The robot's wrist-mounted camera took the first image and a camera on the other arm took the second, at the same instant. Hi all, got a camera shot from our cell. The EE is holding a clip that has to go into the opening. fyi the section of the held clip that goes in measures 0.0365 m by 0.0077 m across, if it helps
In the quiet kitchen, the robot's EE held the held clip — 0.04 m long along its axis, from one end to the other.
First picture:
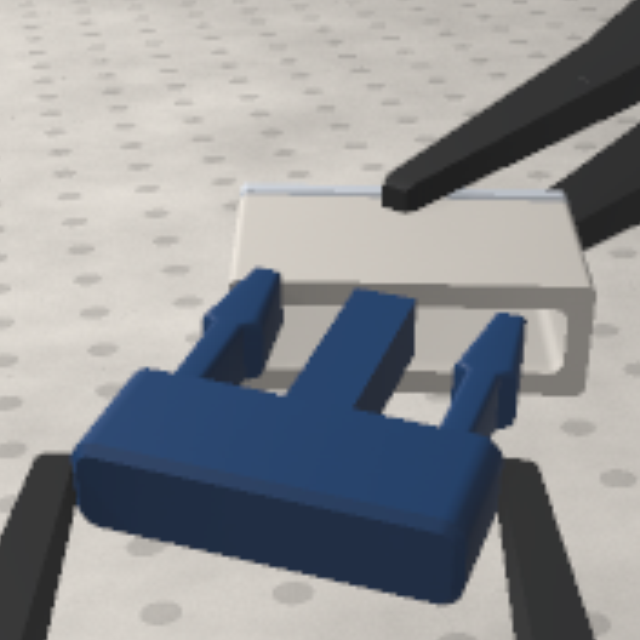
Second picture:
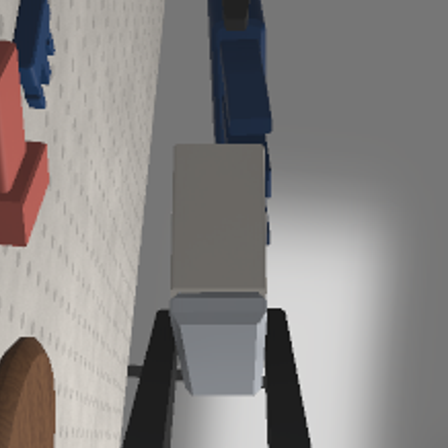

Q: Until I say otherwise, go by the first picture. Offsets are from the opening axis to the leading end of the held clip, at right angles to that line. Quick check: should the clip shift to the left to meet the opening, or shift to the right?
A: It should shift to the right.
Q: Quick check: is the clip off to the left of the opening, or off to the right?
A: It's off to the left.
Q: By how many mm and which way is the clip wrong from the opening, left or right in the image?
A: 2.8 mm left
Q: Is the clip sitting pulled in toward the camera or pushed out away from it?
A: Pulled in toward the camera, 5.9 mm.
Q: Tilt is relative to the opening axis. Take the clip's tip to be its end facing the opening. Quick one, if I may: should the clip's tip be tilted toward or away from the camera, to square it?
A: Away
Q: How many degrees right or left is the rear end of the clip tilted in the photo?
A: 19° left.
